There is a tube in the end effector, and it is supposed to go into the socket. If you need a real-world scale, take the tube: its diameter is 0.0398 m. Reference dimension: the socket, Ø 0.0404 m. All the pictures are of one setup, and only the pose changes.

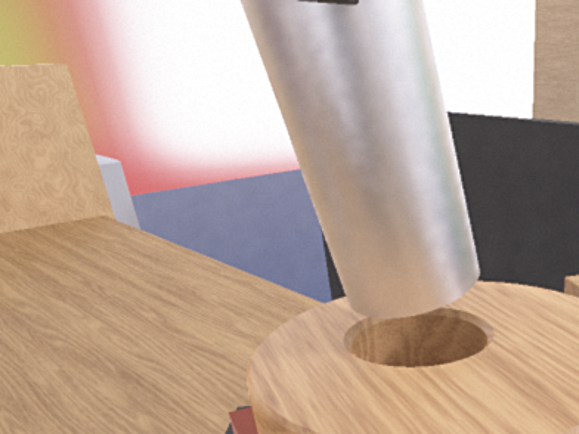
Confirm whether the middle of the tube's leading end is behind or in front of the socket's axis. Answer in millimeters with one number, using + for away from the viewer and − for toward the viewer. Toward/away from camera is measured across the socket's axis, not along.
8.0
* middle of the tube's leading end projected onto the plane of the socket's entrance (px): [416, 324]

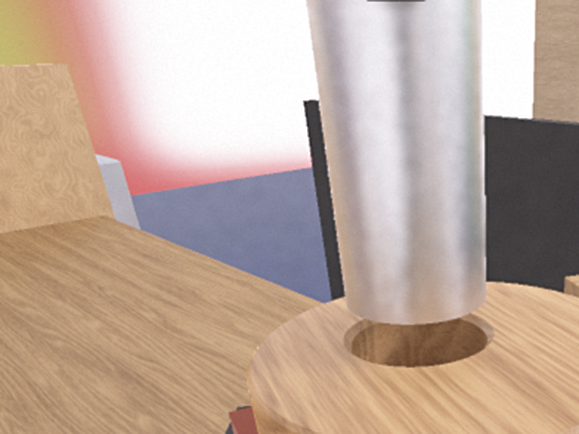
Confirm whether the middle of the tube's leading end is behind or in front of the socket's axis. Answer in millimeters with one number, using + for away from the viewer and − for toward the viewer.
0.0
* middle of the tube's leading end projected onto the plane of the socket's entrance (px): [419, 334]

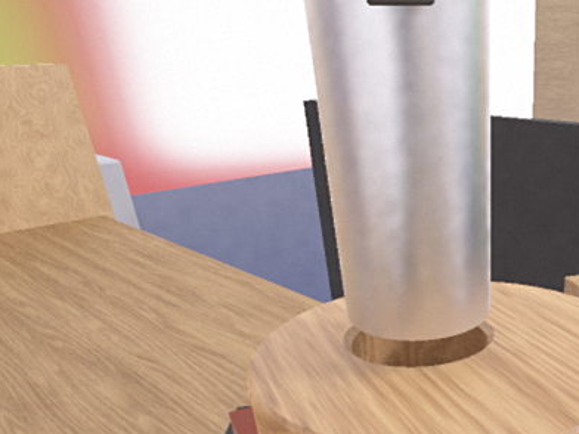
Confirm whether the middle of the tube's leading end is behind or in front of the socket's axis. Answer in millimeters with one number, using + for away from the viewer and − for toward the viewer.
-5.8
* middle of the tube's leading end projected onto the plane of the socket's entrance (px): [421, 341]

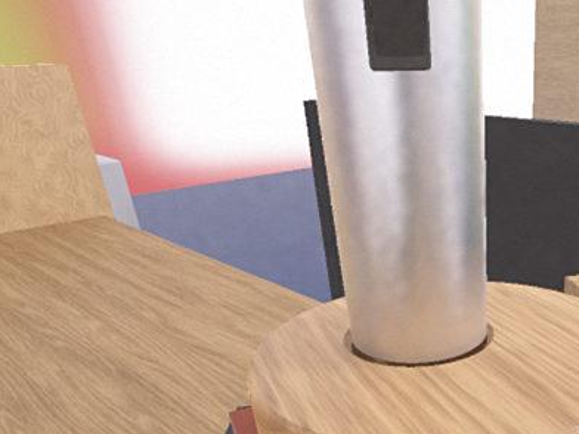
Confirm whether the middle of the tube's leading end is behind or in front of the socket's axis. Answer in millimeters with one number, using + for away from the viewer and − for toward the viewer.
0.0
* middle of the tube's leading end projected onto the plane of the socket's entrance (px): [419, 334]

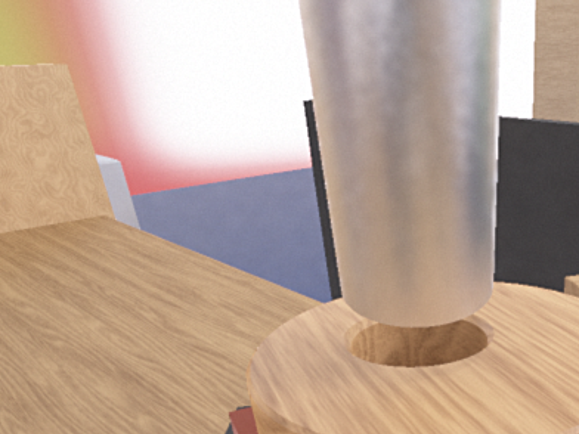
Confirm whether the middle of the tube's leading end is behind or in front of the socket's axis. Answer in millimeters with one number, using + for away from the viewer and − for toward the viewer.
-12.0
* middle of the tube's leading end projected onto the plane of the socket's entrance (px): [422, 350]

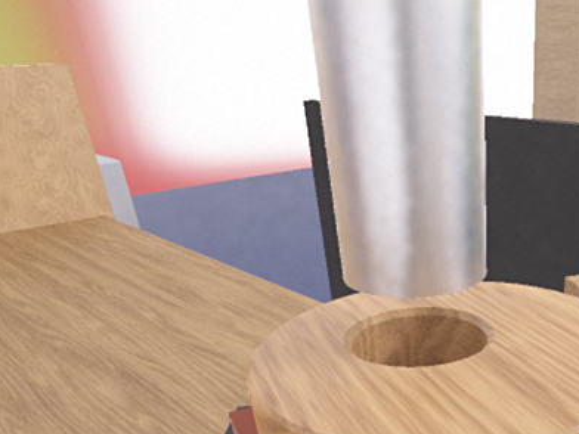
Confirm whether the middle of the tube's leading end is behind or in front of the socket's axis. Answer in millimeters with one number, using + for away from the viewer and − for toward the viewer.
0.2
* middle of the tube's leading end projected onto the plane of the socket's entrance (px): [419, 333]

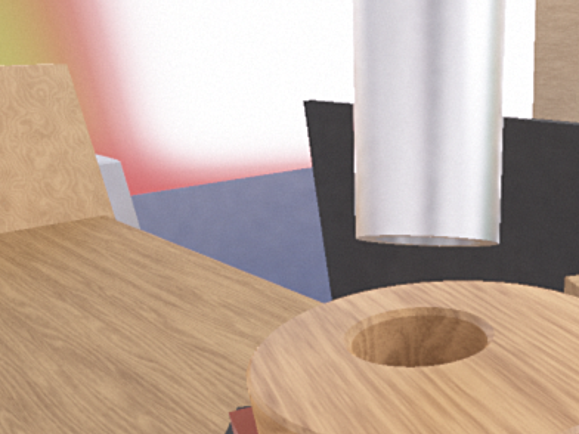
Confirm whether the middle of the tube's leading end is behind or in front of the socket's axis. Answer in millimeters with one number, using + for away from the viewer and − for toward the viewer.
4.6
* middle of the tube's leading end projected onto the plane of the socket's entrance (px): [433, 327]

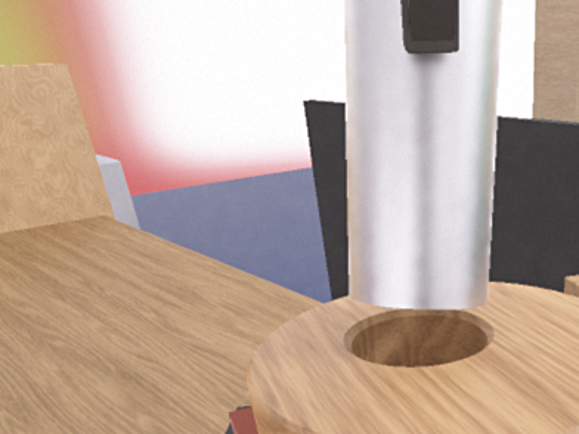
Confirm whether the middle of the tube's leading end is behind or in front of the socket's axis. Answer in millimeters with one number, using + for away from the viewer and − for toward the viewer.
2.6
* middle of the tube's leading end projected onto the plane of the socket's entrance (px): [421, 330]
